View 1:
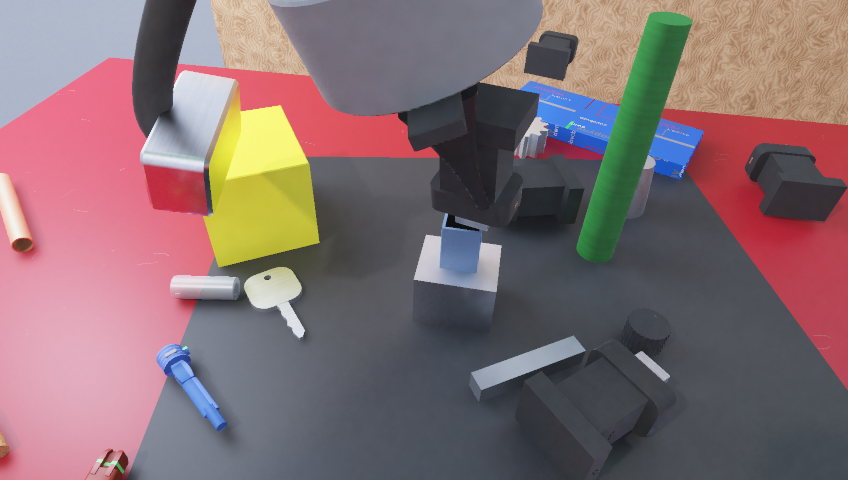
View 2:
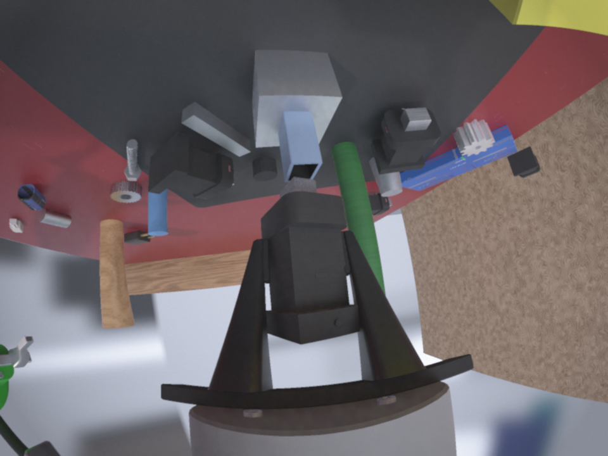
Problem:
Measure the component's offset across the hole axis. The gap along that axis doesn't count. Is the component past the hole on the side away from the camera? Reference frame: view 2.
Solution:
Yes

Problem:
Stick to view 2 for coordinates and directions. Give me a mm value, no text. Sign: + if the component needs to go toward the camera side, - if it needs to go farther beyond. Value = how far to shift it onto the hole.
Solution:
5

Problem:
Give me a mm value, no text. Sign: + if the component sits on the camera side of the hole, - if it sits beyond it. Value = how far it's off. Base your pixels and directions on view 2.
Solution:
-5

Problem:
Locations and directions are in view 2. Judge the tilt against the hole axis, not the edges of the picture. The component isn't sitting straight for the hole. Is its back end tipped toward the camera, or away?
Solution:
Toward

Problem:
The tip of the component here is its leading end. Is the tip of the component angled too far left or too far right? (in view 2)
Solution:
Too far right

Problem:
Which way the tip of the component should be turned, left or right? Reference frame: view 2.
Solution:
It should be turned to the left.

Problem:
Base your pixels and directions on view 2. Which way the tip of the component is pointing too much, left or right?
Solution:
It points too much to the right.

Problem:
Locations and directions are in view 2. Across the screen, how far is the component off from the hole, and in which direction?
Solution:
3 mm to the left

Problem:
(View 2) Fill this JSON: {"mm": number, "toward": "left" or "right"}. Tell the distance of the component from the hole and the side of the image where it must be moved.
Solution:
{"mm": 3, "toward": "right"}

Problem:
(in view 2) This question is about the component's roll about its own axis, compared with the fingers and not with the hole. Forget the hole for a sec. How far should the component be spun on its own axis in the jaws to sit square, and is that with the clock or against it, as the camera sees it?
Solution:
28 degrees against the clock

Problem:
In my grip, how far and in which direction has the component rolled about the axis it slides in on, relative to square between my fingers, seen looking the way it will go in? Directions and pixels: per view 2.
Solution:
28° clockwise

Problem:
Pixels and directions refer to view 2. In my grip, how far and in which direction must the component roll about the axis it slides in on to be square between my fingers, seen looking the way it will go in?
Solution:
28° counterclockwise

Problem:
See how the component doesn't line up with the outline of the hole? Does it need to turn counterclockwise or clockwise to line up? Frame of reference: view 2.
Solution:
counterclockwise

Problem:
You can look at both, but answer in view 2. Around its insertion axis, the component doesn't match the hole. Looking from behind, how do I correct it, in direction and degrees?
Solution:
Counter-clockwise by 16°

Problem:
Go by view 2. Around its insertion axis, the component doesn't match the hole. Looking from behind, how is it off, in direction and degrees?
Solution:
Clockwise by 16°
